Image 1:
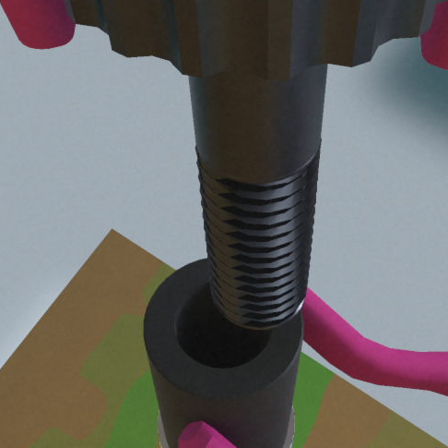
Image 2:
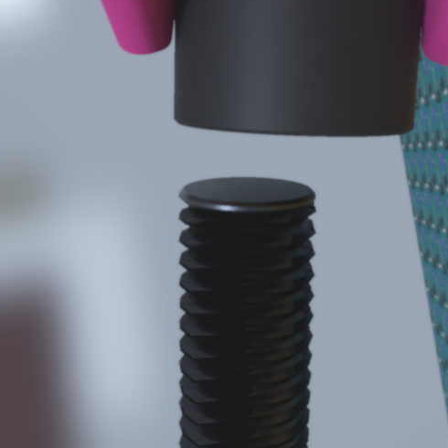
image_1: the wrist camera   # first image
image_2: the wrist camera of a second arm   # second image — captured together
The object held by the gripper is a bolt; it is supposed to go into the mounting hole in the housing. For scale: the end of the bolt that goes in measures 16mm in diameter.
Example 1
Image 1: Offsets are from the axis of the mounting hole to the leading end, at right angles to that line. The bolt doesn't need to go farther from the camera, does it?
No, it doesn't.

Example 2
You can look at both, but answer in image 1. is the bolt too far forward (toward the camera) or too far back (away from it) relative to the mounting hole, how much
too far back, 2.2 mm

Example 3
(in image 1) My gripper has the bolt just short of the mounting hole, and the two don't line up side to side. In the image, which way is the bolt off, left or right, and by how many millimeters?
Right, 5.9 mm

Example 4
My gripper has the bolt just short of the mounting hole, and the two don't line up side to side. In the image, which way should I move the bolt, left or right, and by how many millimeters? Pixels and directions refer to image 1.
Left, 5.9 mm

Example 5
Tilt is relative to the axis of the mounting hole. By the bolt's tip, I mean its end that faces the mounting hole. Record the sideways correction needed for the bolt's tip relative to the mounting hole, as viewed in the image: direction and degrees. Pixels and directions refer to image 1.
Left, 2°

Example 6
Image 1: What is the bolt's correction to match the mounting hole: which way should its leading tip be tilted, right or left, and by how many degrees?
Left, 2 degrees
